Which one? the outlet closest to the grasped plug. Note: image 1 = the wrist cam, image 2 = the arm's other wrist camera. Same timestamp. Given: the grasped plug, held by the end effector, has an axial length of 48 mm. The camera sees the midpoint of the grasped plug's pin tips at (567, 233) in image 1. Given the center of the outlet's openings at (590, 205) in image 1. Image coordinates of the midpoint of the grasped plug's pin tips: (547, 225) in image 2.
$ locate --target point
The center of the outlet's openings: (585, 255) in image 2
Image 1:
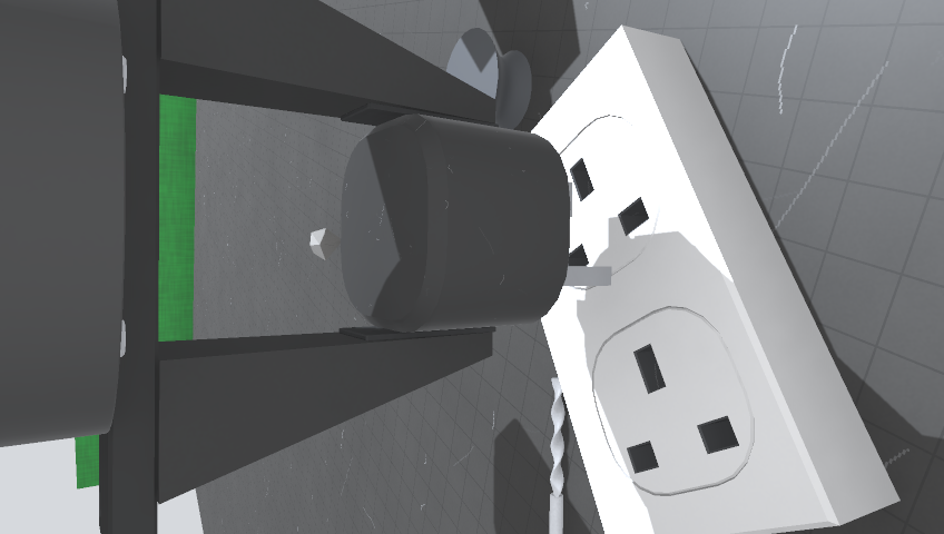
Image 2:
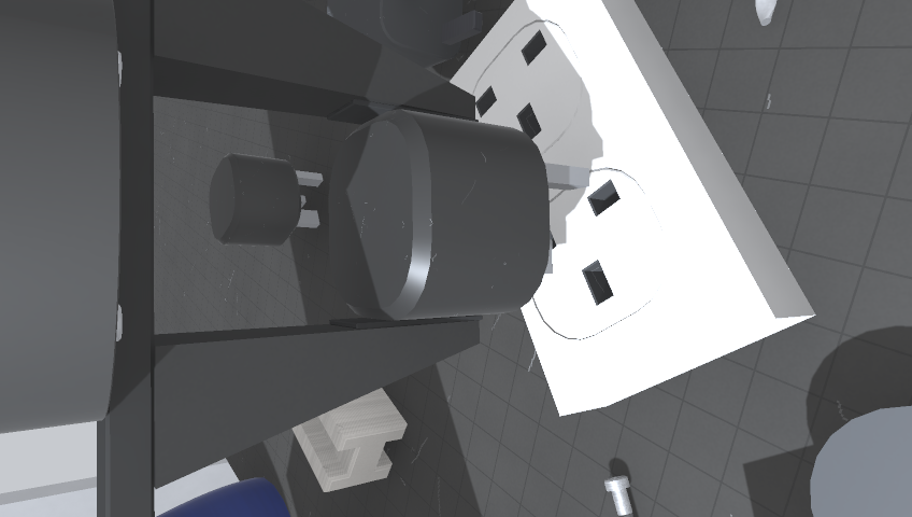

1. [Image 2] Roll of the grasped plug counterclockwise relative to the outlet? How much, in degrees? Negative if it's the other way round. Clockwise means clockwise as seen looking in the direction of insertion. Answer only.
-27
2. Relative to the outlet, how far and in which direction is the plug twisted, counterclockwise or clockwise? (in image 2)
It's twisted 27° clockwise.
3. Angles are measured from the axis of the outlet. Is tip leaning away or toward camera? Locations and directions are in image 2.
toward
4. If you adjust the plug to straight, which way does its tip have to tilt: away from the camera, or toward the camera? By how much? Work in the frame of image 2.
Away from the camera, 4 degrees
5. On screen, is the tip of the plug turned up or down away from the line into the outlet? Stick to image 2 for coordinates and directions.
up
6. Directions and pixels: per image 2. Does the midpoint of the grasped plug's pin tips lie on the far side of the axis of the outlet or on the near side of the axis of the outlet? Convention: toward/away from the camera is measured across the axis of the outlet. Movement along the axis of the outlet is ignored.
far side
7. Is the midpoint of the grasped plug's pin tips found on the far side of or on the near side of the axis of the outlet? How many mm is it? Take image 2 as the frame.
far side, 4 mm
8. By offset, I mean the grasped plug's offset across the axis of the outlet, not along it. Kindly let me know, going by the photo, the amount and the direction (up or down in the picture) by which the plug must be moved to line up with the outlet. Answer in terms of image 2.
Down, 7 mm
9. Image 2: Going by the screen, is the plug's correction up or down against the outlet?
The correction is down on the screen.
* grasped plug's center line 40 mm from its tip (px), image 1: (415, 226)
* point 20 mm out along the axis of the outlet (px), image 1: (523, 202)
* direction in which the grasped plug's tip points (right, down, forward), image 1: [0.82, 0.00, 0.57]
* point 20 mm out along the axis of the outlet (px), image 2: (528, 252)
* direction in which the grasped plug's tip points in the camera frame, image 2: [0.82, 0.00, 0.57]
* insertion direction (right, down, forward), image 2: [0.78, 0.03, 0.63]
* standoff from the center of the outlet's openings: 10 mm
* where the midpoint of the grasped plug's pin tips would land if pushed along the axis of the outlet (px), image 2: (574, 228)
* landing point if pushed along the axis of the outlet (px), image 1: (600, 233)
